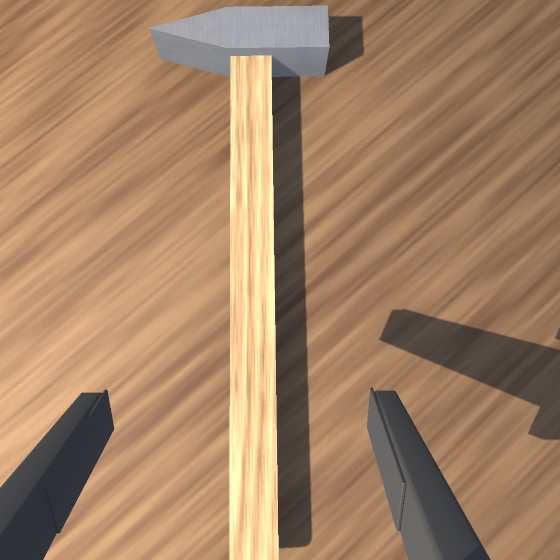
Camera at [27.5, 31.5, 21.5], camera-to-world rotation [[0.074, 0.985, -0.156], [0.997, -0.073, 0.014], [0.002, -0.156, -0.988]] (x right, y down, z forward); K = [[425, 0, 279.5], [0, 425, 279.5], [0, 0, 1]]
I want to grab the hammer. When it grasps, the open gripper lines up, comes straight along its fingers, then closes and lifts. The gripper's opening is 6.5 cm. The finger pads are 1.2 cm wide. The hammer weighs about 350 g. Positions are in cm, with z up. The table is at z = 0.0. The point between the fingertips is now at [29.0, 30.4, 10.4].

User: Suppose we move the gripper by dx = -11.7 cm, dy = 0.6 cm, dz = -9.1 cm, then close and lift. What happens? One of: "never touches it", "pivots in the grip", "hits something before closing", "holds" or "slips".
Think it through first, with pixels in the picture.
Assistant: Open fingertips: [190, 143] and [318, 143]
Their height above the table: 1.3 cm
Way in: clear.
The fingers overlap it by 0.9 cm from their tips.
Width at the pads: 2.0 cm
Once gripped, the pads press on it head-on.
Weight: about 350 g
Center of mass: [256, 77]
The pads can hold that.
Answer: holds

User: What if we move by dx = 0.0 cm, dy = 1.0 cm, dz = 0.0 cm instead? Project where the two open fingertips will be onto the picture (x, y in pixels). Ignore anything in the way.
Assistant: [152, 406] and [409, 404]

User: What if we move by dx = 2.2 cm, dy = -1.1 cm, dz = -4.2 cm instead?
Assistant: [126, 459] and [316, 457]

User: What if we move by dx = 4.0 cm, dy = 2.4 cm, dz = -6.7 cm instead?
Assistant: [239, 483] and [404, 482]
